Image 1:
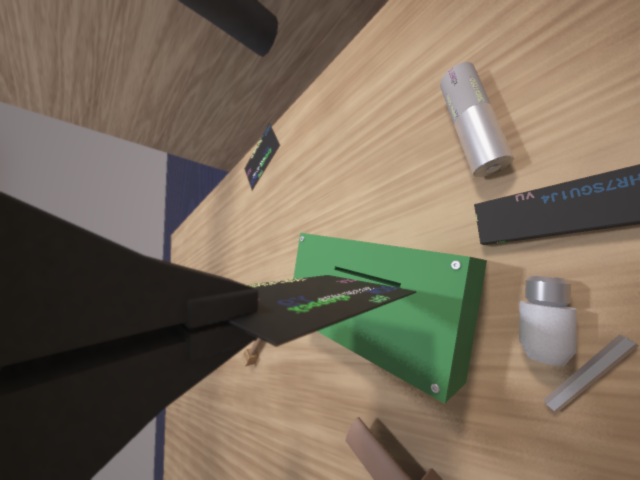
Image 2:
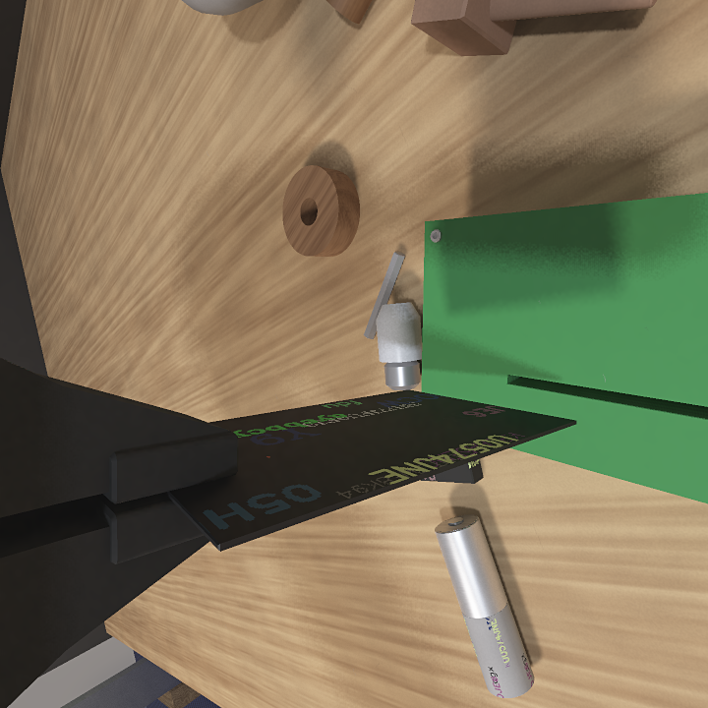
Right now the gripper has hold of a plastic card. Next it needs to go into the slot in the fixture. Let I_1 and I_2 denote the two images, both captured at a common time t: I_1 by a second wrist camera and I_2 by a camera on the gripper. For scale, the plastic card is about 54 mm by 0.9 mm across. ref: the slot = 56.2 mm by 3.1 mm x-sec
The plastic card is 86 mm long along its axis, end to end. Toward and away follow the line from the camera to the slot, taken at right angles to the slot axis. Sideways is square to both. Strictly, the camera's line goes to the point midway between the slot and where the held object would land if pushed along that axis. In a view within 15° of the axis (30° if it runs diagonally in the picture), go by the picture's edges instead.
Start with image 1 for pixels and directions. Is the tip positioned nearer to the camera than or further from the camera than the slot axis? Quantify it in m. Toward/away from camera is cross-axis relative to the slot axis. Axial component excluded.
nearer, 0.0227 m
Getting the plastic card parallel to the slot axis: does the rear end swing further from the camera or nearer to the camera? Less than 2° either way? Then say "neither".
further
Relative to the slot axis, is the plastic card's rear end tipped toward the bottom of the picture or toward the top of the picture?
down
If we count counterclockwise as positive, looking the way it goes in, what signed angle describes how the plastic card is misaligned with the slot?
4°
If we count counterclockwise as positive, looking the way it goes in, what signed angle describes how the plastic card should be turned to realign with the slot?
-4°
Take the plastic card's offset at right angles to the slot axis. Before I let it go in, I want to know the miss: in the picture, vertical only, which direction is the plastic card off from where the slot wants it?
Down
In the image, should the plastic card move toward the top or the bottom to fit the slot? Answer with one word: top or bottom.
top
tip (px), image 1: [366, 282]
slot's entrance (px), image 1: [363, 275]
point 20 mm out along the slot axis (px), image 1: [344, 275]
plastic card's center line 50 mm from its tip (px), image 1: [303, 295]
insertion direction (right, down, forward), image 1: [0.71, 0.09, 0.70]
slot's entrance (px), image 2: [599, 394]
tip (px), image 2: [478, 403]
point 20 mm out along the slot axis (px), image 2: [576, 410]
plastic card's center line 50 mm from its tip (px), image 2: [335, 436]
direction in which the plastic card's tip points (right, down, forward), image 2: [0.77, -0.06, 0.63]
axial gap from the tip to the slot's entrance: 0.0283 m
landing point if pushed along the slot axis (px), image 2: [521, 385]
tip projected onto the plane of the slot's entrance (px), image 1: [393, 282]
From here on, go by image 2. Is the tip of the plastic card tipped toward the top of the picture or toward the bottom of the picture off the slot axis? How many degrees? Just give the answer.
down, 7°
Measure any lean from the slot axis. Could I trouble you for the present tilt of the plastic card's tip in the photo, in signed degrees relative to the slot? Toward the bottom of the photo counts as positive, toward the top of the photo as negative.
+7°
